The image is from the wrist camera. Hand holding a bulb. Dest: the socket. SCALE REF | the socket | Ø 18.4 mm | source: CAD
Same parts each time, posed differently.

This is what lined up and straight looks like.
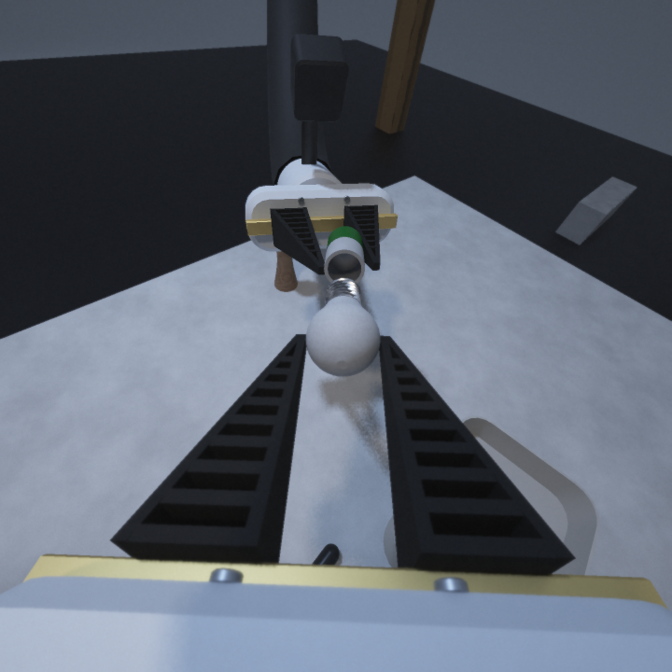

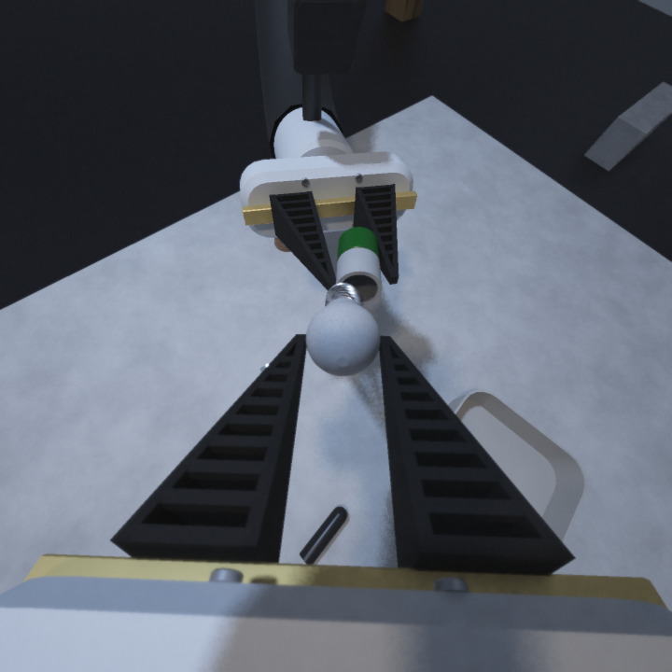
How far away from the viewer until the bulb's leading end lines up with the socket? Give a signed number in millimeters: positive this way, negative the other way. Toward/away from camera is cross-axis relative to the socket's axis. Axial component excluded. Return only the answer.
-2.4
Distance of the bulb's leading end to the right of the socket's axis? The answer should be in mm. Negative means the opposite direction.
-7.6

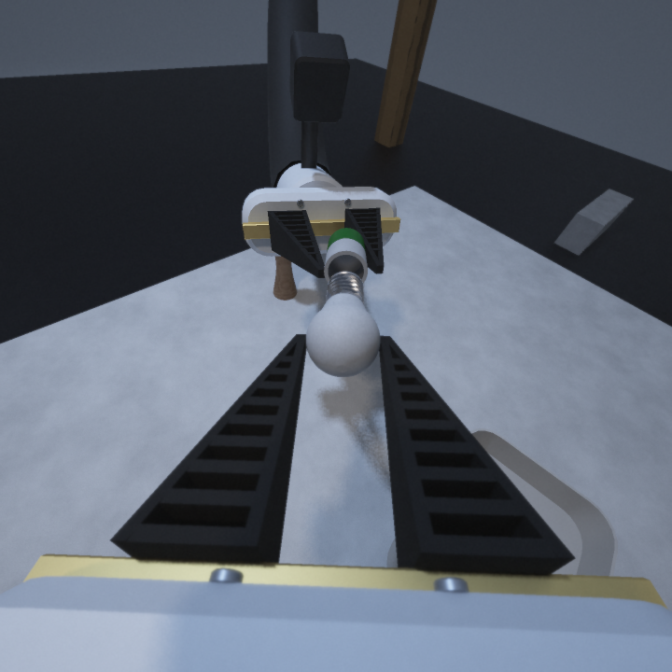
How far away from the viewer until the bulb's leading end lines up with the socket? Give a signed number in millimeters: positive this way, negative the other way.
0.0
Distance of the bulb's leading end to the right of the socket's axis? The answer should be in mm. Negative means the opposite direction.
-0.1

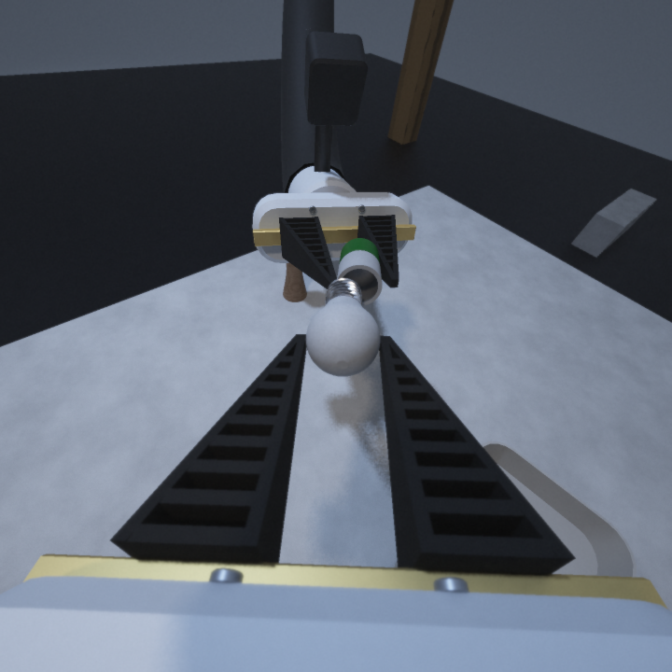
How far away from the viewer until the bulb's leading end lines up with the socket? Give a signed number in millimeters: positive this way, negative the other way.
-1.6
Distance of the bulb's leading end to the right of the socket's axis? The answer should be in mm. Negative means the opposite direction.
-7.1

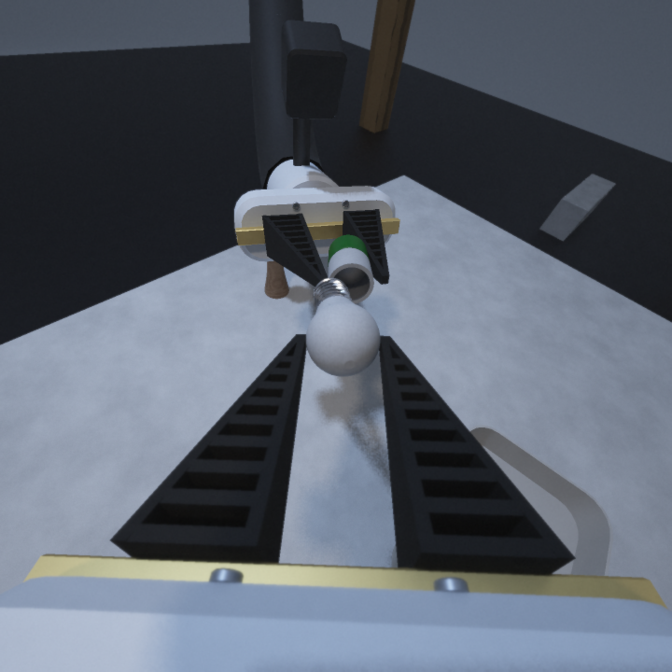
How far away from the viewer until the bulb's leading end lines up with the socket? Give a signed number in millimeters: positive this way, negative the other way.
-1.4
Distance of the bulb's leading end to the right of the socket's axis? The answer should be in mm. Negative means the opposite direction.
-10.1
